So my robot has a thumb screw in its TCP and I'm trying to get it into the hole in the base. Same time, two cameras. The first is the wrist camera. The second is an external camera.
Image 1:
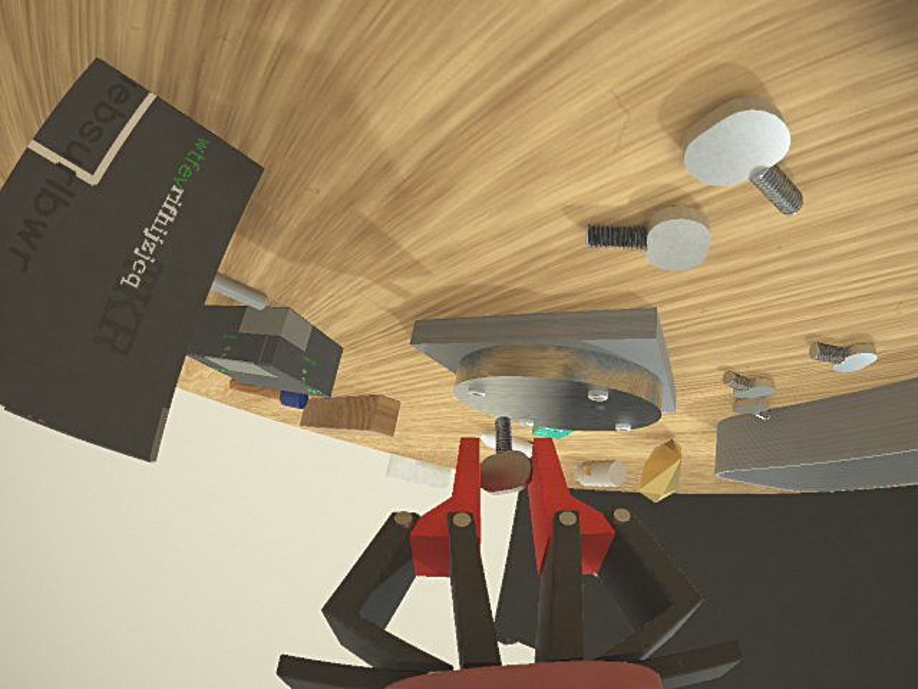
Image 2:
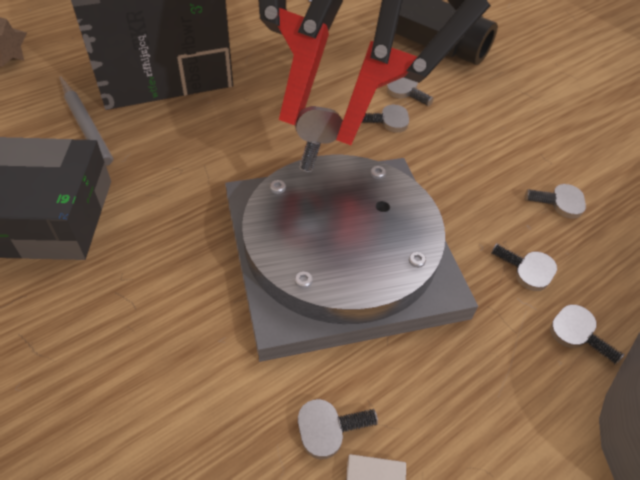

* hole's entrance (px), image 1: [599, 407]
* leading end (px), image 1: [503, 420]
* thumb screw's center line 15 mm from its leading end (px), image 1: [504, 458]
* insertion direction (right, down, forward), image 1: [0.18, -0.93, 0.33]
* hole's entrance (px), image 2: [382, 206]
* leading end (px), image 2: [305, 168]
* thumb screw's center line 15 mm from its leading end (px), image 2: [315, 136]
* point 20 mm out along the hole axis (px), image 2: [389, 172]
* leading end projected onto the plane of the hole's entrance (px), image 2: [305, 186]
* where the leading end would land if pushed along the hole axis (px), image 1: [507, 391]

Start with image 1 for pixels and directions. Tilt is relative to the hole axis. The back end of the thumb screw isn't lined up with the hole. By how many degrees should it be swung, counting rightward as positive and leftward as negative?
-11.9°

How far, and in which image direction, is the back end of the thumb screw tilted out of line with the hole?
11.9° to the right

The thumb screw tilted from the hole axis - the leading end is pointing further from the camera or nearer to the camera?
further

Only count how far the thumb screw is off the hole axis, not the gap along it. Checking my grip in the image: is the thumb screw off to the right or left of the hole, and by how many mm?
Left, 34.0 mm

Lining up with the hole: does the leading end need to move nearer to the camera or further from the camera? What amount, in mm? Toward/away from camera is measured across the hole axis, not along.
6.8 mm further

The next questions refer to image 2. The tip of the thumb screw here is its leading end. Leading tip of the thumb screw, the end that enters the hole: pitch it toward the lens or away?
Away

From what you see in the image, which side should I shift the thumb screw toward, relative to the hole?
The right

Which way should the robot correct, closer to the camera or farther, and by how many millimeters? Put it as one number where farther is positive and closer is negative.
-6.6 mm

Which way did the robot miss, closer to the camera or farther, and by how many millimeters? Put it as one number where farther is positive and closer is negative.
+6.6 mm
